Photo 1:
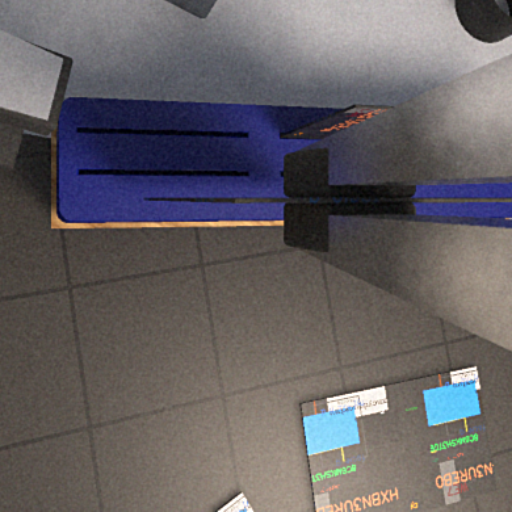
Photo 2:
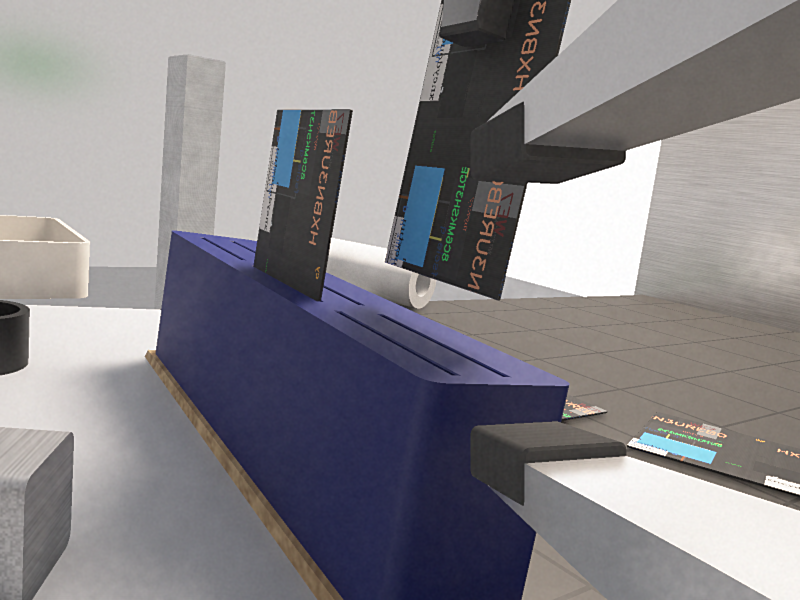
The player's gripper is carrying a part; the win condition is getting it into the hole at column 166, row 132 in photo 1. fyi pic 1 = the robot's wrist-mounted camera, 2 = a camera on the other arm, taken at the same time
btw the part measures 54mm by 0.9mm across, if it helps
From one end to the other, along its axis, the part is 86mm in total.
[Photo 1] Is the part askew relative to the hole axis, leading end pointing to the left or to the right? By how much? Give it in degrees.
left, 1°
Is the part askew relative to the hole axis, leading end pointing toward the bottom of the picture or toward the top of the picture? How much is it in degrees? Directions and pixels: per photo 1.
up, 3°
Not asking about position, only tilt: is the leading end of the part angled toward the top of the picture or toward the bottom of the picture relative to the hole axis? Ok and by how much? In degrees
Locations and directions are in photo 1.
up, 3°
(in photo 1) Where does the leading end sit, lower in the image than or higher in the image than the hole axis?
lower
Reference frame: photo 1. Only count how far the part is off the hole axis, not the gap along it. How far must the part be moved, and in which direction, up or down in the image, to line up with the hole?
21 mm up
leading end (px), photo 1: (232, 198)
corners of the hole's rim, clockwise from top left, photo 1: (80, 127), (245, 132), (246, 136), (80, 132)
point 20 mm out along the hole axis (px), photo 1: (179, 121)
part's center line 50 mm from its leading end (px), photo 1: (298, 199)
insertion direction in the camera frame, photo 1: [-0.27, 0.05, 0.96]
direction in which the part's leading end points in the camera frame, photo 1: [-0.29, 0.00, 0.96]
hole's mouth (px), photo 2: (388, 338)
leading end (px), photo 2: (435, 279)
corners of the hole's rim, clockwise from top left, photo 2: (336, 311), (341, 311), (456, 374), (450, 373)
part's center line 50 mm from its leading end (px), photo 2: (478, 87)
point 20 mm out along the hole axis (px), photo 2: (404, 252)
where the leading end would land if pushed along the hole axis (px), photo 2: (426, 325)
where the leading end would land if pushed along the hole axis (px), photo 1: (221, 200)
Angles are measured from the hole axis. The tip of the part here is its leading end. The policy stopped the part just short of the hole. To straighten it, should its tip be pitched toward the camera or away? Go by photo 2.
Its tip should be pitched away from the camera.
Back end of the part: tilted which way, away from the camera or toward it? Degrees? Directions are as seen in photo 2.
Away from the camera, 2°
